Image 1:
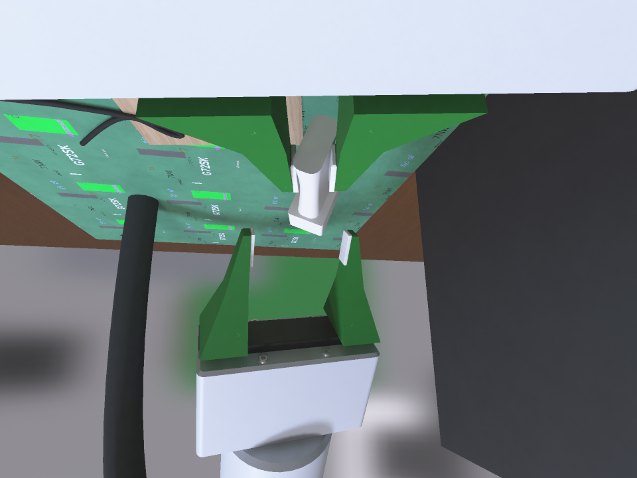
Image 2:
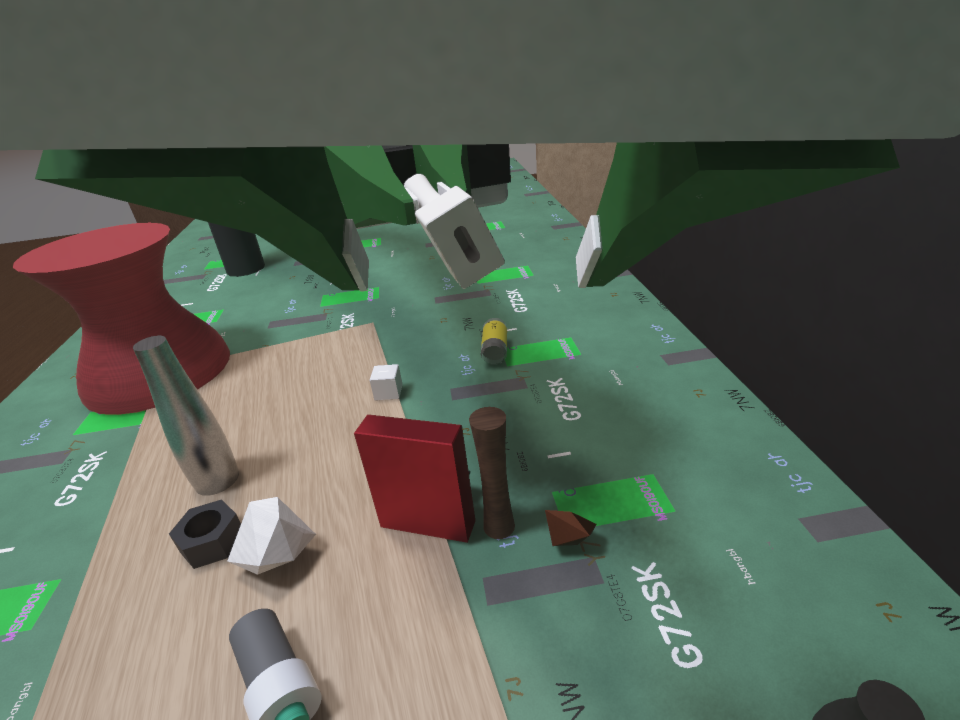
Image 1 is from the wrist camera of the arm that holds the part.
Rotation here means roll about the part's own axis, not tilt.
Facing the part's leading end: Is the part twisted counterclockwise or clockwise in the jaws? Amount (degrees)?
Counterclockwise, 22.7°
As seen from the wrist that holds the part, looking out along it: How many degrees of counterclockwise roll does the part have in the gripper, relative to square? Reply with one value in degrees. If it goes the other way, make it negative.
-22.7
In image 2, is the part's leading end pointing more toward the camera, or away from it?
Toward
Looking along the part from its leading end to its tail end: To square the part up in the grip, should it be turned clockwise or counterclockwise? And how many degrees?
Clockwise, 22.7°
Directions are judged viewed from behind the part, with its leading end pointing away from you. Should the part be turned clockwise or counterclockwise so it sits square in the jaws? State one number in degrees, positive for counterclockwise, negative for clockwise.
+22.7
